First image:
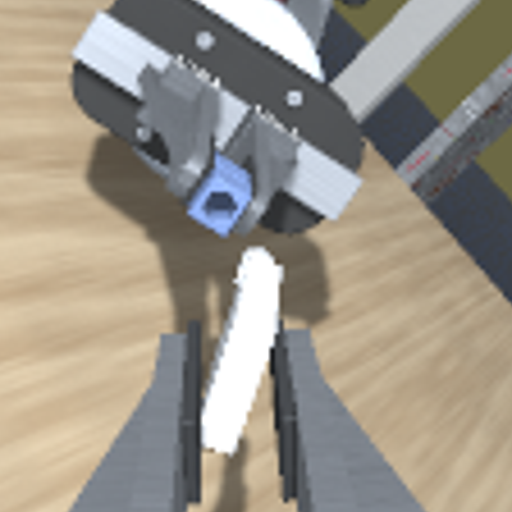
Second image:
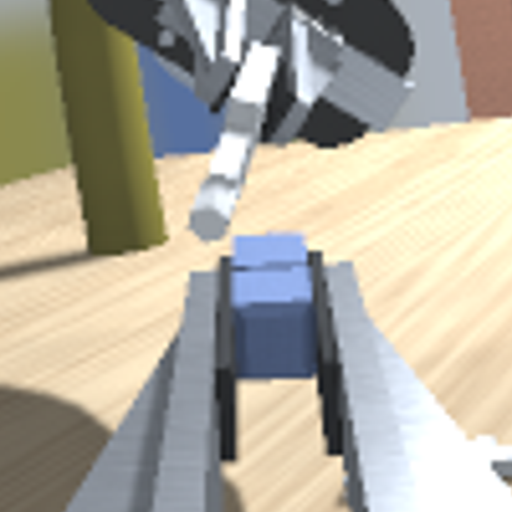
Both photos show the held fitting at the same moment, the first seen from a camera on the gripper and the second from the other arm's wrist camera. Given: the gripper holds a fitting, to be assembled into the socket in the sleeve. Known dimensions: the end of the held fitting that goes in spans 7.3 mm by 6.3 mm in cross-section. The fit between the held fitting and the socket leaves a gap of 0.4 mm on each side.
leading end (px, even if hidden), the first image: (256,262)
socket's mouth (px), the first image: (219,207)
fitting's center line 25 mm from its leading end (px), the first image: (250,295)
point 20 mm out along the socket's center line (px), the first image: (219,235)
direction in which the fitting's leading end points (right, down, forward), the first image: [0.07, -0.16, 0.98]
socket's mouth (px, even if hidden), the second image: (271,268)
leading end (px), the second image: (207,225)
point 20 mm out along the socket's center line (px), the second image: (268,217)
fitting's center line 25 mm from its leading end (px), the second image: (228,168)
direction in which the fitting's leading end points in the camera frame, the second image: [-0.11, 0.27, -0.96]
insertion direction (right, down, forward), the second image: [0.01, 0.23, -0.97]
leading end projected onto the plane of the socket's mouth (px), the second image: (204,276)
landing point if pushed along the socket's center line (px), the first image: (253,232)
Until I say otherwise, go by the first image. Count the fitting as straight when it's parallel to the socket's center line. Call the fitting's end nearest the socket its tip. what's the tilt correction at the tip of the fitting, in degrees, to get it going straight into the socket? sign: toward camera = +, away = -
+6°
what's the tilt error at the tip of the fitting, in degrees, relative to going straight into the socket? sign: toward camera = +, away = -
-6°
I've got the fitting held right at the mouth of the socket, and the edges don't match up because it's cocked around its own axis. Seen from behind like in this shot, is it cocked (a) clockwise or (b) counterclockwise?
b
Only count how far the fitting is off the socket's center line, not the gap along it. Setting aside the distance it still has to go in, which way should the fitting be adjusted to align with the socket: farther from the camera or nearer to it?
Nearer
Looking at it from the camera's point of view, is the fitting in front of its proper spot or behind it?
behind
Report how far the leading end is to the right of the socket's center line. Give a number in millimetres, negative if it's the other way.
7.3
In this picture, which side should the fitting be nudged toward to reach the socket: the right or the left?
It should be nudged toward the left.
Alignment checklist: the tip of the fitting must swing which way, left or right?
left
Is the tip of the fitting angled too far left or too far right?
Too far right
